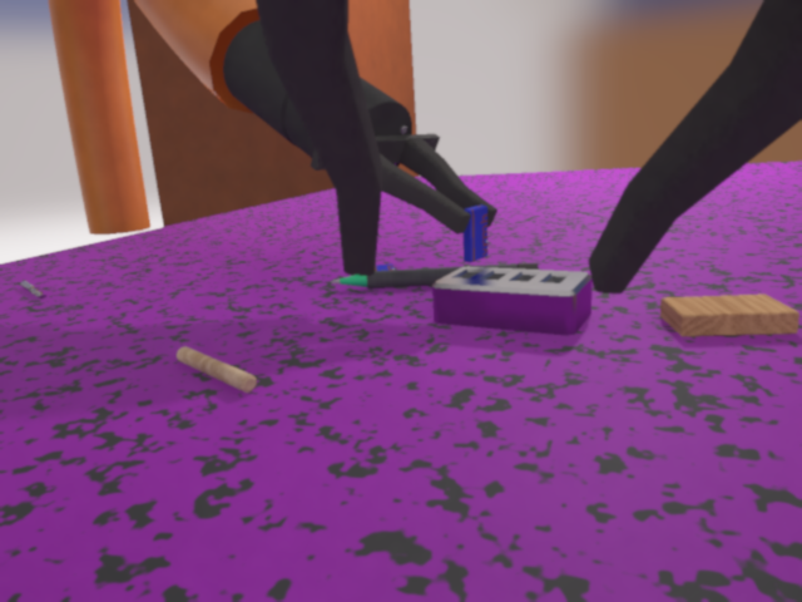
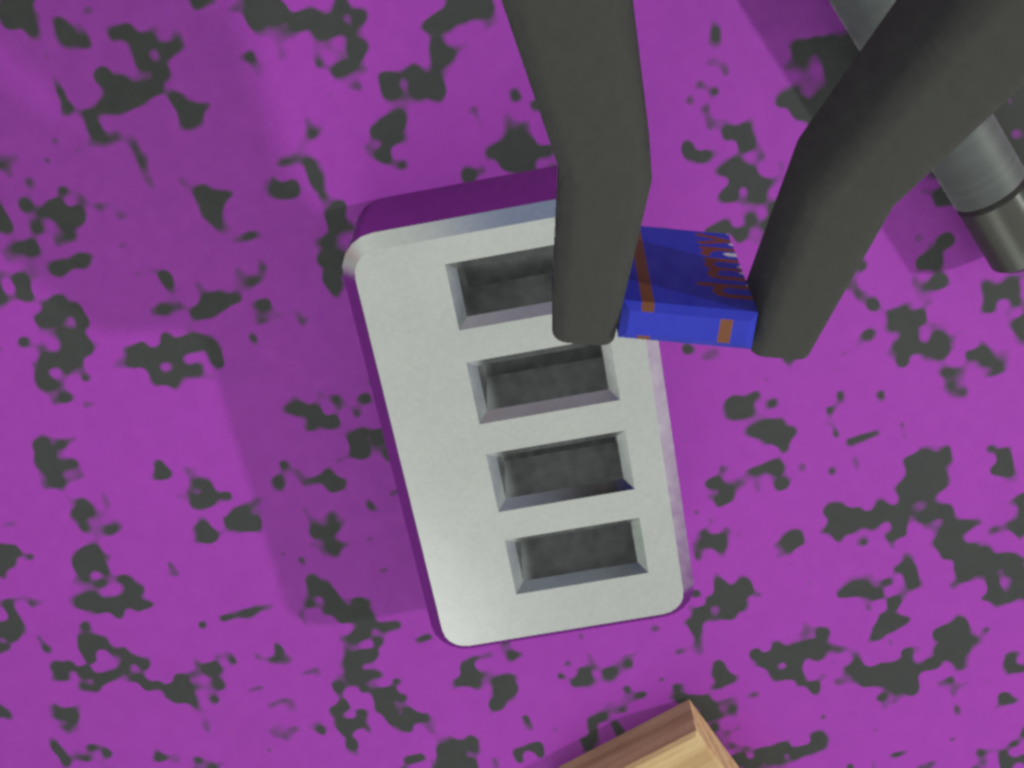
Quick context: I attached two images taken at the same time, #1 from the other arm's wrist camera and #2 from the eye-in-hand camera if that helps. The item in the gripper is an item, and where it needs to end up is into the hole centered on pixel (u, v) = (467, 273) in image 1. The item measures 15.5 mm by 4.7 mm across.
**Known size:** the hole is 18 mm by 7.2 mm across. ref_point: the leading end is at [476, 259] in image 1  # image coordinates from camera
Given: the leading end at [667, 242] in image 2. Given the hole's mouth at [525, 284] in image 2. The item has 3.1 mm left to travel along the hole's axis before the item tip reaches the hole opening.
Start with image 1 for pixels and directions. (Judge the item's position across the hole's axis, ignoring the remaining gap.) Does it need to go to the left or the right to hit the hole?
left

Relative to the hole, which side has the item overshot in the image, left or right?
Right

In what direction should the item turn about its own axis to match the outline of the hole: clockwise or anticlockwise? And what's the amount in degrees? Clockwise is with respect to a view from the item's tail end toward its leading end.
anticlockwise, 15 deg

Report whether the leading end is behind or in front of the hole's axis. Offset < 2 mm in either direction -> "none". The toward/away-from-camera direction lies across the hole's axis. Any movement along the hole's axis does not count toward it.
behind

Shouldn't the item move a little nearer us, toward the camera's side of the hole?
Yes

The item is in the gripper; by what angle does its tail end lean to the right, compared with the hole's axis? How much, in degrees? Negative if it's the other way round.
1

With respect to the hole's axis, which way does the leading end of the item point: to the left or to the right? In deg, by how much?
left, 1 deg

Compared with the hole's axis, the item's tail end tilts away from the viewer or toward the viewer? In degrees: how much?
toward, 3 deg
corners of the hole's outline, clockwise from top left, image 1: [454, 277], [468, 269], [481, 270], [467, 277]
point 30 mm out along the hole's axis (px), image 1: [465, 214]
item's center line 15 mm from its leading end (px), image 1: [475, 232]
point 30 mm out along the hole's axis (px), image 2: [532, 369]
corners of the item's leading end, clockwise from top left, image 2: [617, 227], [719, 237], [716, 257], [615, 248]
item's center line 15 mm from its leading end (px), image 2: [677, 284]
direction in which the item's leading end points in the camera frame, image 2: [0.03, -0.44, 0.90]
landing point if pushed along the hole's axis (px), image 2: [664, 236]
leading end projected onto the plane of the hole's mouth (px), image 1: [476, 265]
